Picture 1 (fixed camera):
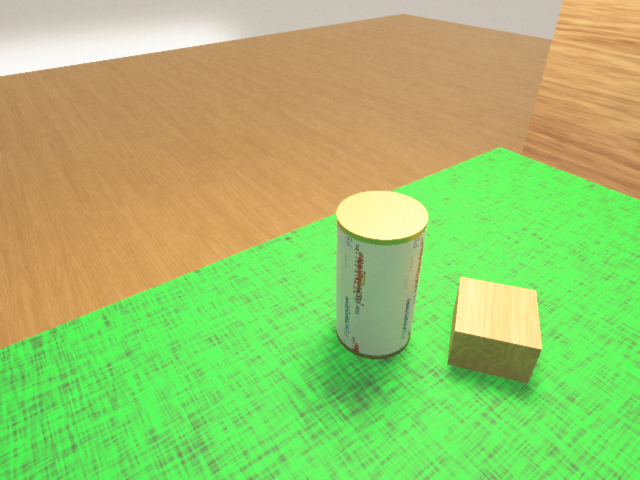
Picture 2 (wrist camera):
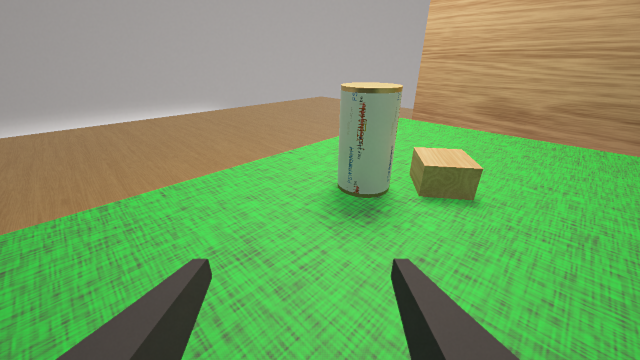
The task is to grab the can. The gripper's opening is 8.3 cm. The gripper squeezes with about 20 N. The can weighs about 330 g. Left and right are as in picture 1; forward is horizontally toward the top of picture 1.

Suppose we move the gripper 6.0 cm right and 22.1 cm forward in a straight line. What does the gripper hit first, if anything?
The can
